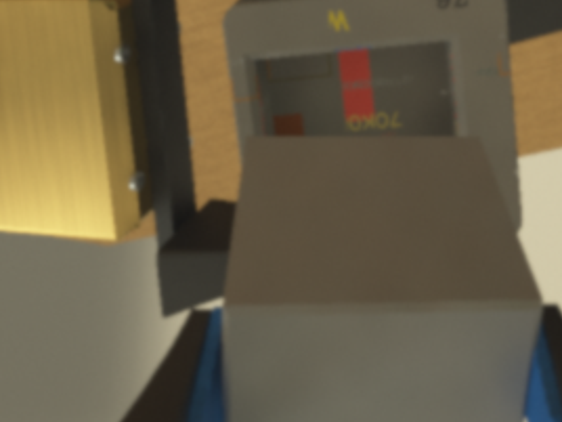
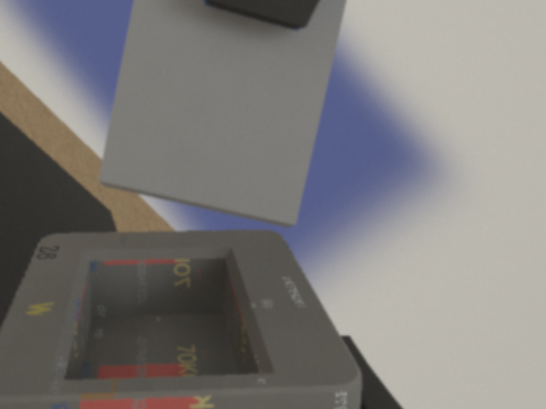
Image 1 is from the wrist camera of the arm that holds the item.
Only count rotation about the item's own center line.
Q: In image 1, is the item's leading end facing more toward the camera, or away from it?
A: Away

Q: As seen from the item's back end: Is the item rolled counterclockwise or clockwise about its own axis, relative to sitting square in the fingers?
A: Clockwise

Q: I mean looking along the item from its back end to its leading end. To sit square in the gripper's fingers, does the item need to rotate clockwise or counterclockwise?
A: Counterclockwise
